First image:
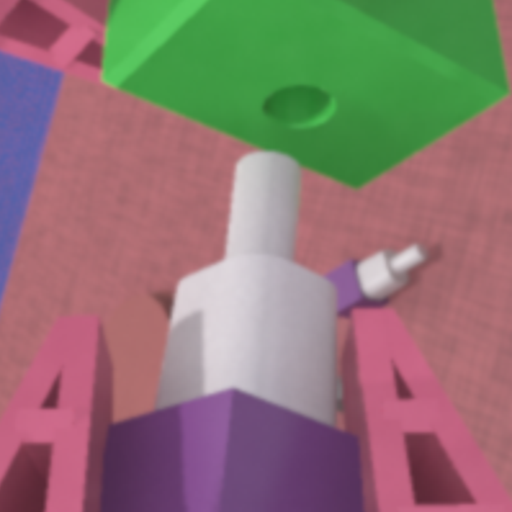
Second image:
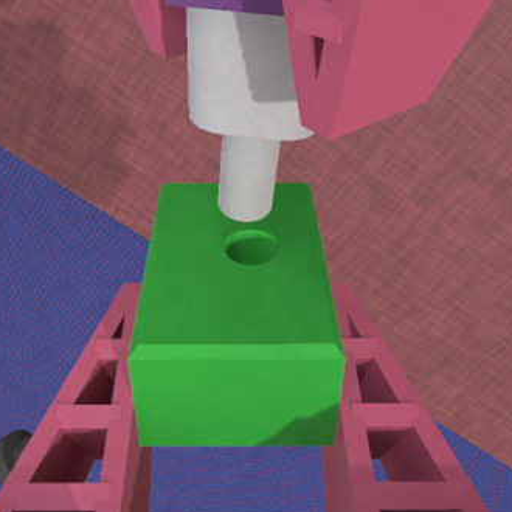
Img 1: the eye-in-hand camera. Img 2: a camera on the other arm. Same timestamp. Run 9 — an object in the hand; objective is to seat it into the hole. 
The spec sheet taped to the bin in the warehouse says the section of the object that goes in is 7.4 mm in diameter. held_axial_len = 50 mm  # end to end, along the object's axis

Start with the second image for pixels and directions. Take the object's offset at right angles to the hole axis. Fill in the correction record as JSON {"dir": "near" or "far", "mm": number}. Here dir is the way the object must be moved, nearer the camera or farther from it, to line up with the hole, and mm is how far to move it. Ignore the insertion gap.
{"dir": "far", "mm": 5.9}

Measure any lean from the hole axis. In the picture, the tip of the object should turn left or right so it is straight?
right

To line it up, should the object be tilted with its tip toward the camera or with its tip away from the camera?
Tilt it 4° with its tip toward the camera.

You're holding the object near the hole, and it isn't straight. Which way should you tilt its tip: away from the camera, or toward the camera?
toward

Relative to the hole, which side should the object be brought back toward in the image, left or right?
Right

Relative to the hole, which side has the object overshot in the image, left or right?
Left

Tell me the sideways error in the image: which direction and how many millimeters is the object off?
Left, 1.1 mm
